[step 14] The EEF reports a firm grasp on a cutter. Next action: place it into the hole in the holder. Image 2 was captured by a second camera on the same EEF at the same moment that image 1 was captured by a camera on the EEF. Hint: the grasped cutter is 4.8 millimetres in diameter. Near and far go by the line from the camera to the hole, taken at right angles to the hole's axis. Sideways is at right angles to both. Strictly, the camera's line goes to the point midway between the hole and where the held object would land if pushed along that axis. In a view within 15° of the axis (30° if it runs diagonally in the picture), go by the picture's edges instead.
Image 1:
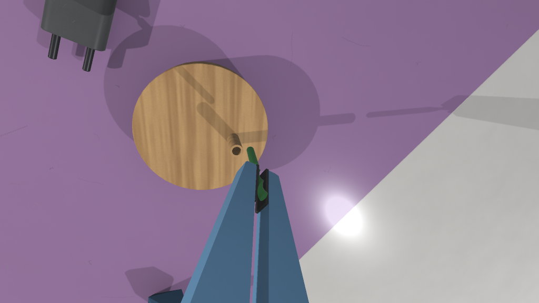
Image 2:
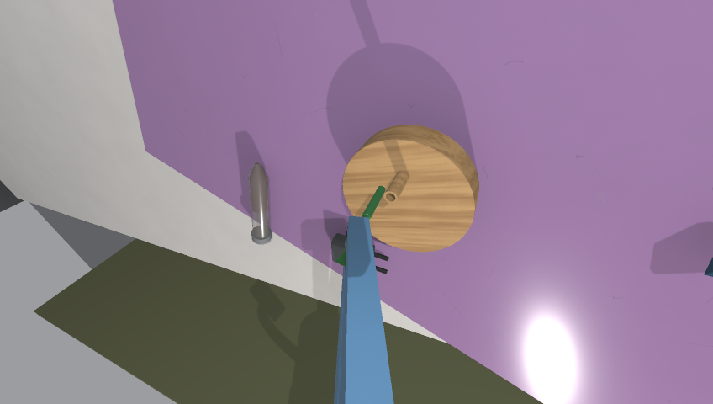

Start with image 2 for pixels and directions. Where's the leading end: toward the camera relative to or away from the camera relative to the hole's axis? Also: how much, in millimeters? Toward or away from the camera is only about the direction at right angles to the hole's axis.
5.0 mm toward

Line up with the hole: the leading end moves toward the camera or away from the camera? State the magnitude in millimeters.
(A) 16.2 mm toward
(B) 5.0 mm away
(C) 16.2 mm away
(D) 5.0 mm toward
B

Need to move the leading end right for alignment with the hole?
yes

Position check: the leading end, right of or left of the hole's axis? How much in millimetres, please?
7.0 mm left

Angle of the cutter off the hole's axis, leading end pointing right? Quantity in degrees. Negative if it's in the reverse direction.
-2.5

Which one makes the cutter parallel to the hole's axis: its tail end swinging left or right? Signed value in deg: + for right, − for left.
-2.5
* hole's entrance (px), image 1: (236, 151)
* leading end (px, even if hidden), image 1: (250, 149)
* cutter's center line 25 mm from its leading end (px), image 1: (254, 166)
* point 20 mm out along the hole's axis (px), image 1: (240, 163)
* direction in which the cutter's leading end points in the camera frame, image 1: [-0.17, -0.38, 0.91]
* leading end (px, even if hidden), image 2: (381, 188)
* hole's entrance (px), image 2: (390, 197)
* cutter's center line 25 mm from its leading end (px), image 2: (366, 216)
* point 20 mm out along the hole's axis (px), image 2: (378, 217)
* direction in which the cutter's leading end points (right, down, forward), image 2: [0.38, -0.61, 0.69]
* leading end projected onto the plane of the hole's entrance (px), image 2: (383, 185)
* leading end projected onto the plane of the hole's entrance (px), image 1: (249, 147)
